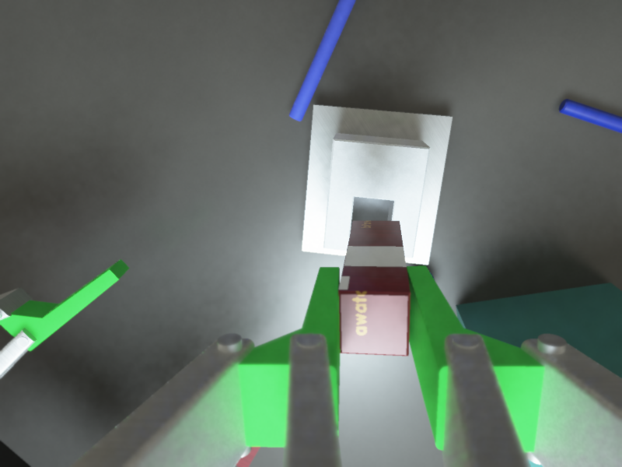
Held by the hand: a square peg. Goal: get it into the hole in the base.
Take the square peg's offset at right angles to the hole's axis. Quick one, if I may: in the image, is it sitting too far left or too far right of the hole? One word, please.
right
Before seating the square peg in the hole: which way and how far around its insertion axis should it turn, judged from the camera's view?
clockwise 7°
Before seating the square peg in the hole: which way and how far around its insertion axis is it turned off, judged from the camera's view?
counterclockwise 7°
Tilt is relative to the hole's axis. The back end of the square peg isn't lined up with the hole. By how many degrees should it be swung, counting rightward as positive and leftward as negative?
+2°
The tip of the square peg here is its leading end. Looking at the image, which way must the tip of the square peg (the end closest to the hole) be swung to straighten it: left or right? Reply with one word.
left
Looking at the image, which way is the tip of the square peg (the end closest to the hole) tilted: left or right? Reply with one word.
right
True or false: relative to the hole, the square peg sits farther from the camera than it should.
True
